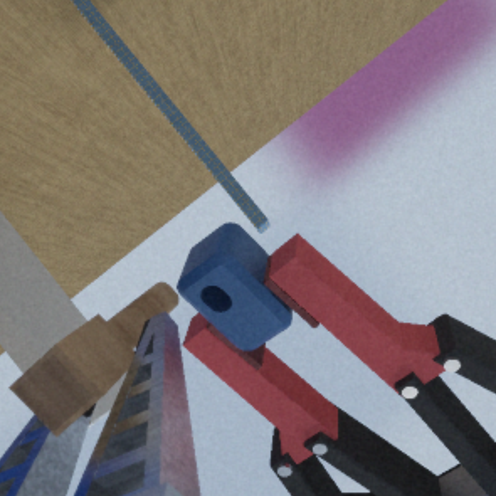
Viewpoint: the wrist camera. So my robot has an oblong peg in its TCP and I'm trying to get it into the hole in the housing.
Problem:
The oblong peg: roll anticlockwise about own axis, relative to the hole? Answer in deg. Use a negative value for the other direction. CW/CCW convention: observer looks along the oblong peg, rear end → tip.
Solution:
+4

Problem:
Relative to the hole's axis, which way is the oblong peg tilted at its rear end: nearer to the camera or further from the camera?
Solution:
Nearer

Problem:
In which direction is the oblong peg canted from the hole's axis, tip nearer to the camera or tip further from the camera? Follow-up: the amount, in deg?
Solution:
Further, 18°

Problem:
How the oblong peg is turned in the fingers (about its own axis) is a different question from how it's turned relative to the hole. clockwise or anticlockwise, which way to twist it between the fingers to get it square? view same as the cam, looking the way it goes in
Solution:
clockwise

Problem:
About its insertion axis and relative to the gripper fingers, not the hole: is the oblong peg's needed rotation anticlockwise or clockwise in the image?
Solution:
clockwise
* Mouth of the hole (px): (216, 299)
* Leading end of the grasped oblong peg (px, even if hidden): (165, 295)
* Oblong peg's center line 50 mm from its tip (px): (86, 364)
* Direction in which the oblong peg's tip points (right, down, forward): [0.06, -0.15, 0.99]
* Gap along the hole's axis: 3.2 mm
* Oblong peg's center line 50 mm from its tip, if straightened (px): (106, 445)
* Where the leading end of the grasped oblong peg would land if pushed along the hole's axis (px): (168, 288)
